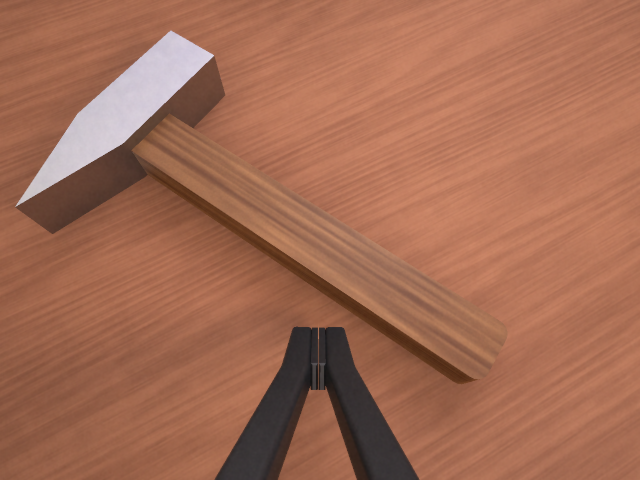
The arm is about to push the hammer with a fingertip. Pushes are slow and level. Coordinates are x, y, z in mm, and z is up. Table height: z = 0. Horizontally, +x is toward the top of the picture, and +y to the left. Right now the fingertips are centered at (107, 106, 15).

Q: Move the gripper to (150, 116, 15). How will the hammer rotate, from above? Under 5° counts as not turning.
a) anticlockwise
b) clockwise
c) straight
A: a

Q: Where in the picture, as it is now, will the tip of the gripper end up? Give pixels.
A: (291, 226)

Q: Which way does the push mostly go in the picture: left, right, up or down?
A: up

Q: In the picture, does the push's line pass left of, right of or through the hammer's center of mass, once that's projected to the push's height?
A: Right of it
